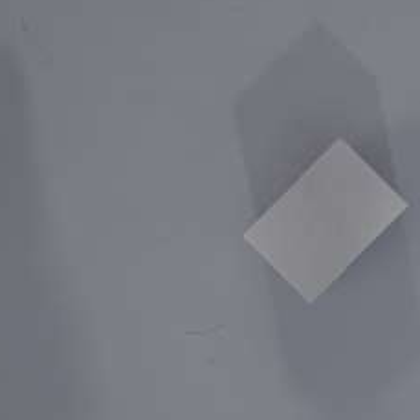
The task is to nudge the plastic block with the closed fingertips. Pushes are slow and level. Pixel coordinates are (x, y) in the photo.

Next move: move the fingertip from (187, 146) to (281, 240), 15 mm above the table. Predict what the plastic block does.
It slides, and turns counterclockwise by about 25° (seen from above).
